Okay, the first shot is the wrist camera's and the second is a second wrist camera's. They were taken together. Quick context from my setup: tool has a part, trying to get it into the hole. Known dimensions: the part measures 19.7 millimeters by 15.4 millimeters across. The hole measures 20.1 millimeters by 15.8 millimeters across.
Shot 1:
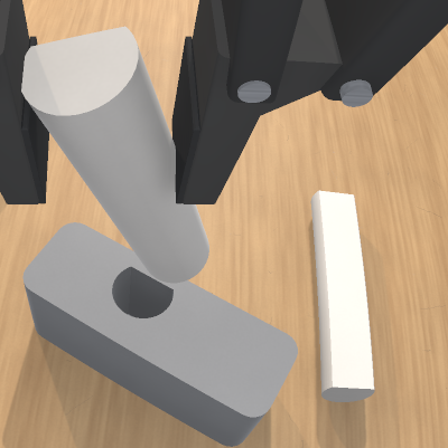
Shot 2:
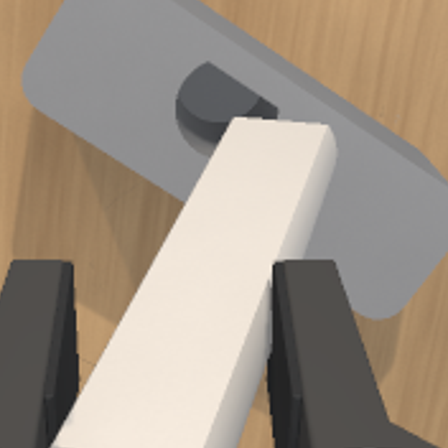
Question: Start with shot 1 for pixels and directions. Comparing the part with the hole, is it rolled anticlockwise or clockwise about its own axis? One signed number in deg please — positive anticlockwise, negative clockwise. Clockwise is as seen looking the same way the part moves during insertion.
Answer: 33
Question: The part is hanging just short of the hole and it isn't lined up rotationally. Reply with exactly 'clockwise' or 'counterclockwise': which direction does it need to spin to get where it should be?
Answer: clockwise
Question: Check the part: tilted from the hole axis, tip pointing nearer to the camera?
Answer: no
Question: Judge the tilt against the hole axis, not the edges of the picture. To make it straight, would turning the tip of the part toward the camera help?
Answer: Yes
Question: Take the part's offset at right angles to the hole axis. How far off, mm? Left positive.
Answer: -8.1 mm
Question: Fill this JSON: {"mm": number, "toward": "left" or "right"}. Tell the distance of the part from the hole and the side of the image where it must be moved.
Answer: {"mm": 8.1, "toward": "left"}
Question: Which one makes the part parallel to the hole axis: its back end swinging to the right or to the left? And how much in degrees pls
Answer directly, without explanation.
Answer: 13° right
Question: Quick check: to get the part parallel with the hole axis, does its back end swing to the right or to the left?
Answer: right
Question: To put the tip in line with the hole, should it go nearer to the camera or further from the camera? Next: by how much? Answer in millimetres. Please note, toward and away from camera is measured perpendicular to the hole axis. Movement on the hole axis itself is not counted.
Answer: 0.4 mm further
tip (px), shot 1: [175, 250]
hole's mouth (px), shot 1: [142, 290]
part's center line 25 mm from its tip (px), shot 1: [158, 216]
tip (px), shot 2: [279, 150]
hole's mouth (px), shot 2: [226, 109]
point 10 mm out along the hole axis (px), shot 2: [229, 120]
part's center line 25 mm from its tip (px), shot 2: [248, 220]
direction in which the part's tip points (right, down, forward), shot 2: [0.27, -0.54, 0.80]
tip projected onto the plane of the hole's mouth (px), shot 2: [267, 118]
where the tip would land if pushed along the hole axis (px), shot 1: [167, 295]
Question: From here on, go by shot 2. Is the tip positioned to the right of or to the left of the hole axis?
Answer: right
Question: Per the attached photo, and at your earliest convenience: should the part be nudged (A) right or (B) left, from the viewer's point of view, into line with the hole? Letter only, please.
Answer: B
